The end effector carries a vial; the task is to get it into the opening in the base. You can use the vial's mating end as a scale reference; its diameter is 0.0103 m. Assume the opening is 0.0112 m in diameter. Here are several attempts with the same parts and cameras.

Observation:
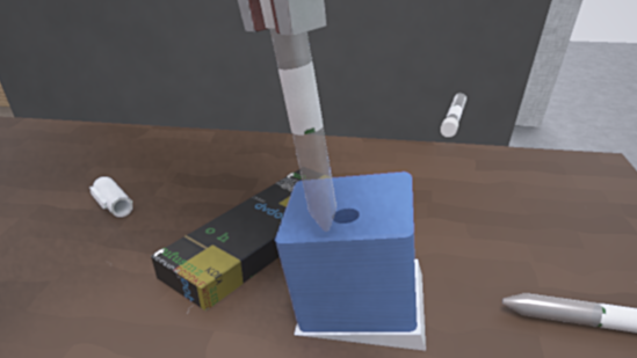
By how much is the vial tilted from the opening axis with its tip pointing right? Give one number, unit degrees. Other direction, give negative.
1
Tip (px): (326, 229)
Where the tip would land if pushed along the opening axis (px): (327, 234)

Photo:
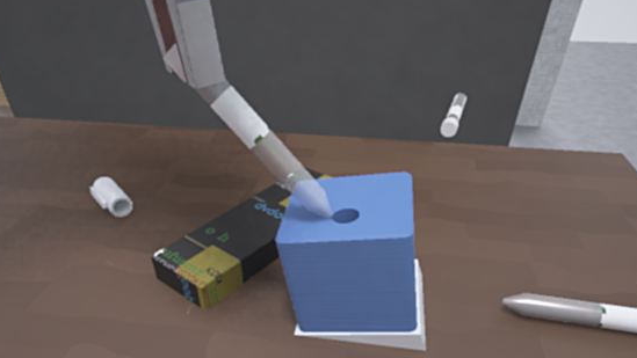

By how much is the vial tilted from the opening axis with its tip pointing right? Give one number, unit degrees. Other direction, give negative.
31
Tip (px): (329, 216)
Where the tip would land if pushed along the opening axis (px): (330, 218)

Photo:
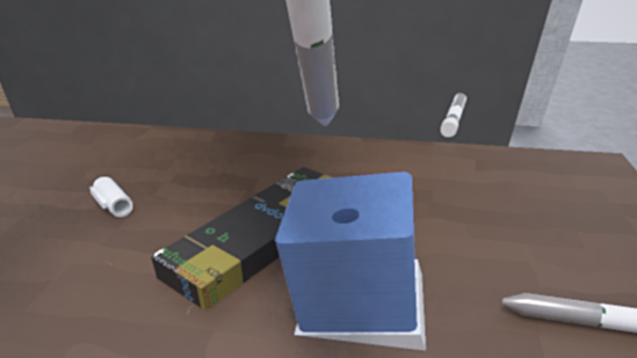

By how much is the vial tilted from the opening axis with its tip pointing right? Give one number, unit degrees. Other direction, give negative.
-1
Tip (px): (325, 122)
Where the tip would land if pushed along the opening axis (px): (340, 217)

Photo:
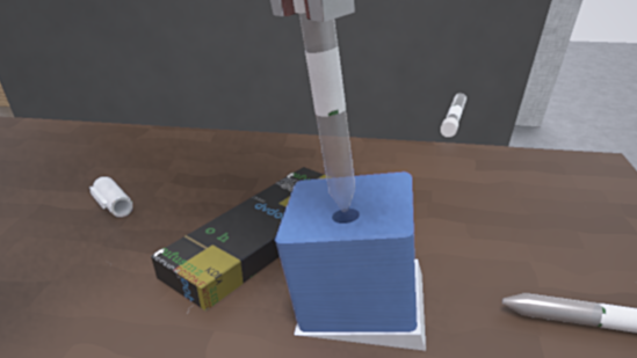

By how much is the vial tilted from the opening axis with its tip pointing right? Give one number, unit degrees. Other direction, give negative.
0
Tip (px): (344, 210)
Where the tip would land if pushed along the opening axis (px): (345, 215)

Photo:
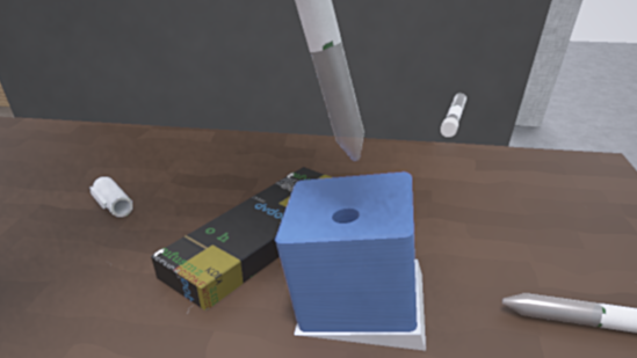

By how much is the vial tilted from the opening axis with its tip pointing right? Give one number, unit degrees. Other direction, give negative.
8
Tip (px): (356, 159)
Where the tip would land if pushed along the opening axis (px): (362, 213)

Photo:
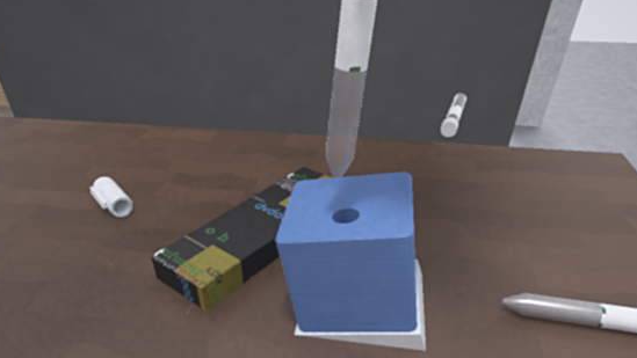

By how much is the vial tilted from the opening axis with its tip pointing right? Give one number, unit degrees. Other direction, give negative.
-14
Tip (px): (336, 179)
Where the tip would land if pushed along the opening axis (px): (342, 216)

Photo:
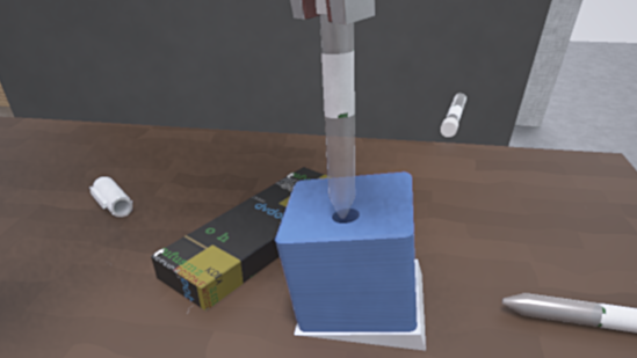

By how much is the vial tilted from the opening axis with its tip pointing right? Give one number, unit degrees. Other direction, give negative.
-6
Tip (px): (342, 216)
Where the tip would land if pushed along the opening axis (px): (342, 217)

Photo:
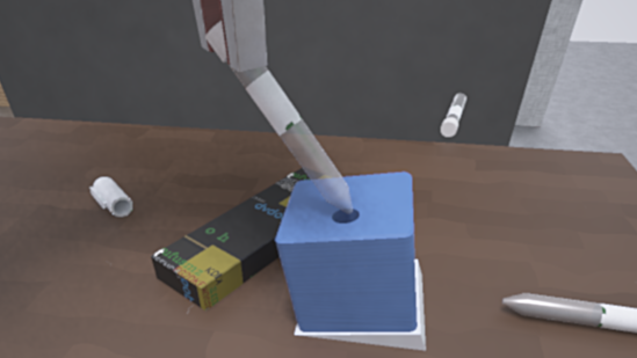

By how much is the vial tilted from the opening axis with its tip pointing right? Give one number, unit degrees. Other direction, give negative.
26
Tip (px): (350, 212)
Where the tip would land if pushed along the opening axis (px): (350, 213)
